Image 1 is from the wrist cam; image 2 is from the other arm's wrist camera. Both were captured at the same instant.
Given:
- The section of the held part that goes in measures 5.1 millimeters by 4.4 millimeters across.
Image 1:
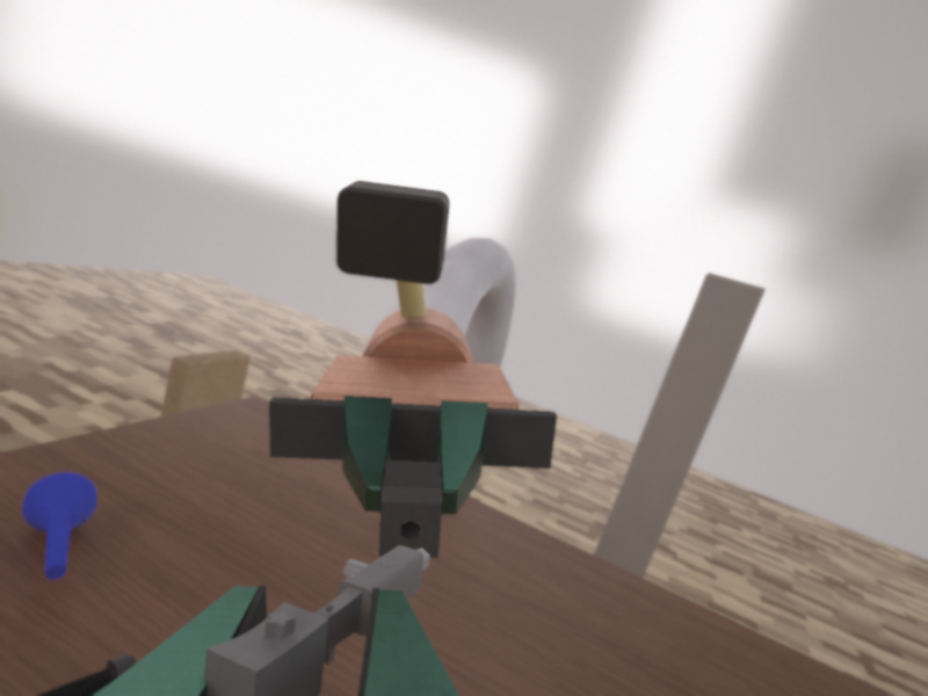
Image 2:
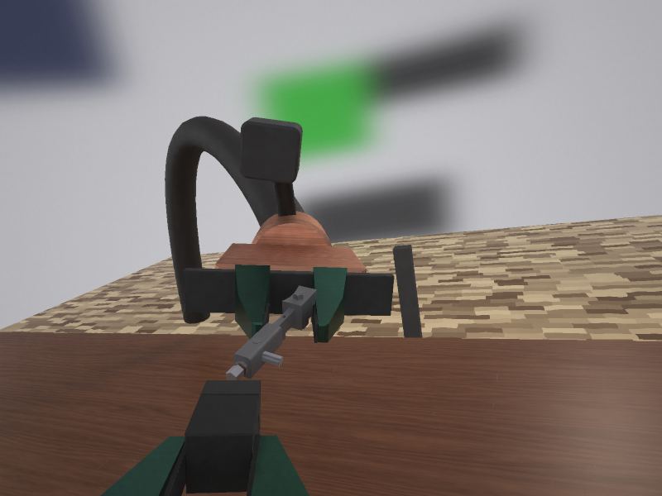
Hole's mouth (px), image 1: (410, 530)
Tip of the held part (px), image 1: (421, 557)
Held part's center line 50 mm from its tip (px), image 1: (265, 674)
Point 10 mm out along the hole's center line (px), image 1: (409, 553)
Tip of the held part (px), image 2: (231, 378)
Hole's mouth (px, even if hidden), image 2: (234, 404)
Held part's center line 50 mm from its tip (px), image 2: (300, 306)
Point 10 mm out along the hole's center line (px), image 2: (238, 385)
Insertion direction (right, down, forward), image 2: [0.08, 0.21, -0.97]
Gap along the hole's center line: 12.8 mm
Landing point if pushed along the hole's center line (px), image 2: (224, 401)
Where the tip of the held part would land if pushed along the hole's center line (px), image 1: (421, 527)

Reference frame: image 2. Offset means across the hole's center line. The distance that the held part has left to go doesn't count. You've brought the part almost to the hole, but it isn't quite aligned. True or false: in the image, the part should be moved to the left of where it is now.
False

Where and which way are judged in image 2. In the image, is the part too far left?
Yes

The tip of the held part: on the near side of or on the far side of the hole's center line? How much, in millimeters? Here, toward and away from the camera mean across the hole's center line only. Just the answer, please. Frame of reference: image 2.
Near side, 0.3 mm

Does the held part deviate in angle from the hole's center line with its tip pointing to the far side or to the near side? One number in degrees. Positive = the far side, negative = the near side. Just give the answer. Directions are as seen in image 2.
19

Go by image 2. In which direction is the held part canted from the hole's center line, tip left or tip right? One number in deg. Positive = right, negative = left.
-24

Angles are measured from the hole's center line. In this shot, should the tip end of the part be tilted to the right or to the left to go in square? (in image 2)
It should be tilted to the right.
